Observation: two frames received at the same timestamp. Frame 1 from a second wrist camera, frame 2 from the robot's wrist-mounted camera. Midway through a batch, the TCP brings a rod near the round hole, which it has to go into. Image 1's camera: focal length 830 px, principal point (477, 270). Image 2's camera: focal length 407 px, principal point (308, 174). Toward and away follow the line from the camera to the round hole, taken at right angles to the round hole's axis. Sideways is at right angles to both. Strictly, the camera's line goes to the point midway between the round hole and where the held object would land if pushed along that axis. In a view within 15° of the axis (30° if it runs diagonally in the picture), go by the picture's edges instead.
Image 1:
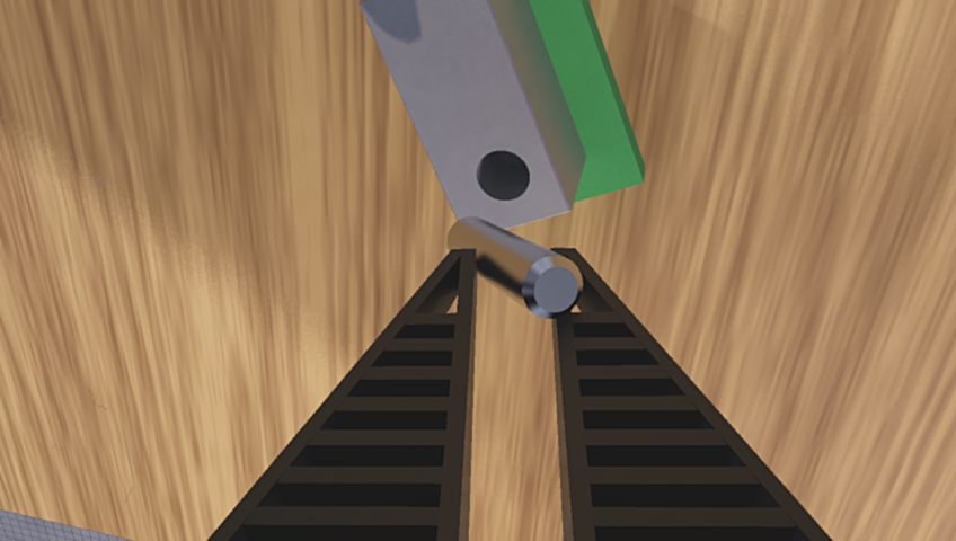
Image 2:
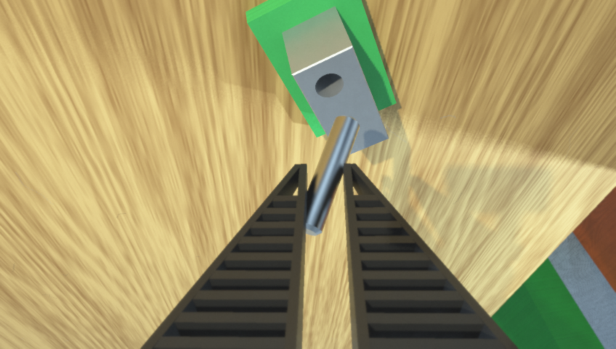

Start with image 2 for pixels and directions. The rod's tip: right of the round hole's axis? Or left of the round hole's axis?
right
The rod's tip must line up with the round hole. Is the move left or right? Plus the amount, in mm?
left, 2.5 mm
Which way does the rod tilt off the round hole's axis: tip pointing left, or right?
right
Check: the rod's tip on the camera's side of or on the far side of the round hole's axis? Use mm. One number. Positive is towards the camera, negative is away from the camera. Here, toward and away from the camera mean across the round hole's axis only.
1.9
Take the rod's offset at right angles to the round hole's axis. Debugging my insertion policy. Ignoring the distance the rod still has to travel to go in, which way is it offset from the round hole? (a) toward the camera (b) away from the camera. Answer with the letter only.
a
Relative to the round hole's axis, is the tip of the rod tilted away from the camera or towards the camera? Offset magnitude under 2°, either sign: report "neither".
towards
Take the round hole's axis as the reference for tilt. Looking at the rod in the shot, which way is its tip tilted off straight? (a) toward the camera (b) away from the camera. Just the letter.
a
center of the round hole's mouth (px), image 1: (502, 175)
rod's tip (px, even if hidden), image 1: (468, 239)
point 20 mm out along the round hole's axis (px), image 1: (482, 218)
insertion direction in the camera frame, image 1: [0.22, -0.49, 0.84]
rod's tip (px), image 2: (348, 120)
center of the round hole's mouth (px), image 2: (329, 85)
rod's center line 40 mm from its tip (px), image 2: (309, 223)
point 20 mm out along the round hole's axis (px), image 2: (340, 118)
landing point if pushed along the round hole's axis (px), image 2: (334, 79)
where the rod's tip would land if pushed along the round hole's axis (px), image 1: (494, 186)
